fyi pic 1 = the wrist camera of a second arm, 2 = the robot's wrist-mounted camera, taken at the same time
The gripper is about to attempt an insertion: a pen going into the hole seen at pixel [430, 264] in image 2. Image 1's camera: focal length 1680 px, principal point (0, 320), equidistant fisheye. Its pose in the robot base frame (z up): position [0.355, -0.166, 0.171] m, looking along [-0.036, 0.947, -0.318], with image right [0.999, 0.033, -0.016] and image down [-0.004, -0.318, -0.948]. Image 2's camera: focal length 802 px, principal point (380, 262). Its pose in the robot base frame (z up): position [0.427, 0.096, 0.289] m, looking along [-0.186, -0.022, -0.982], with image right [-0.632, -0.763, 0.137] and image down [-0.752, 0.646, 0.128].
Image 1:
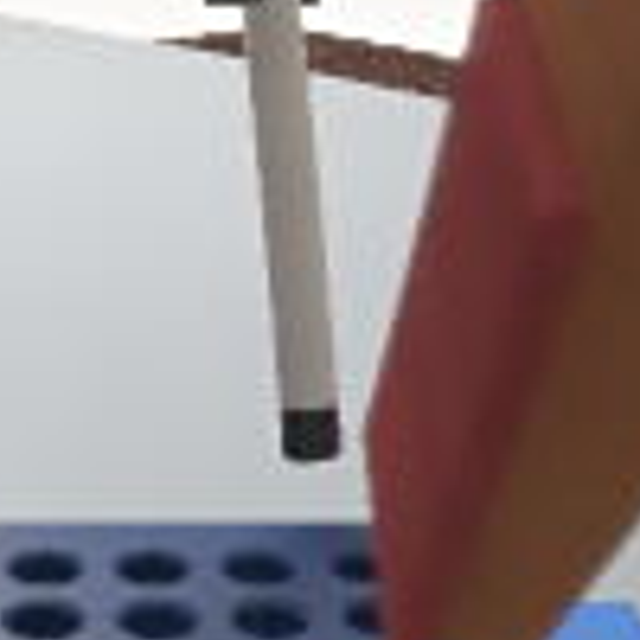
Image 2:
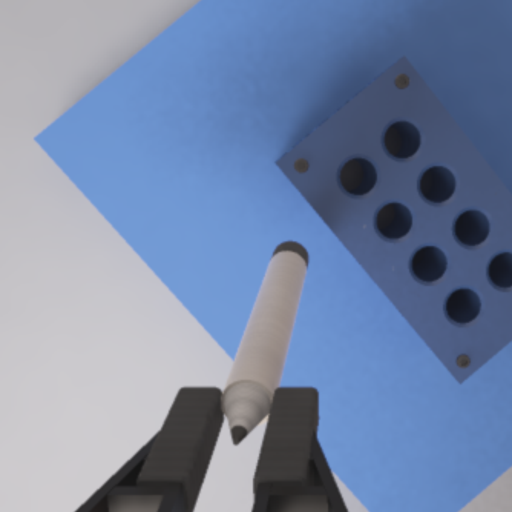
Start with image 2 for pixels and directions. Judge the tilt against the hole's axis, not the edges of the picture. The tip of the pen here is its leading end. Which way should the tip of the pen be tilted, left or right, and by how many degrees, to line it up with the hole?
Left, 7.6 degrees

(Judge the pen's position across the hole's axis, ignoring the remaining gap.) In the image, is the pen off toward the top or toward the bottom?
Top

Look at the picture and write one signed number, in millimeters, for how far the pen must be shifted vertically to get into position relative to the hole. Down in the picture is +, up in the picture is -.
+3.7 mm

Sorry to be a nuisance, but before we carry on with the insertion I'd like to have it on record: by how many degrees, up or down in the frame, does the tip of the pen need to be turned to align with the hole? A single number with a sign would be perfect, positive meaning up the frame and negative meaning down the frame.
-13.4°

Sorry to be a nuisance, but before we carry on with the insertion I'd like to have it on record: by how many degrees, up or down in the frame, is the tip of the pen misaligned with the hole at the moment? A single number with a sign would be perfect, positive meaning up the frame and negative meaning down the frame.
+13.4°

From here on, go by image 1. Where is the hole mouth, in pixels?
(152, 566)

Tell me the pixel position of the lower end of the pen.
(313, 458)

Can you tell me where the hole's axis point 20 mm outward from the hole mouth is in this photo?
(155, 454)

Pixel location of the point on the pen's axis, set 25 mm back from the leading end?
(301, 320)

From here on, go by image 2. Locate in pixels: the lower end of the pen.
(291, 256)

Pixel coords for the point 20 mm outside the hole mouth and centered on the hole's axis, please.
(443, 273)

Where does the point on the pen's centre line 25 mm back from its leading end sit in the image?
(281, 289)

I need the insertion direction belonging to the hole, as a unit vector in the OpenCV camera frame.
[-0.14, -0.13, 0.98]

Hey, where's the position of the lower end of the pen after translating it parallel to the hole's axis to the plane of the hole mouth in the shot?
(290, 254)

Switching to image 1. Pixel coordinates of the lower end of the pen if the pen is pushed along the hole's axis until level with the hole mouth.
(311, 487)
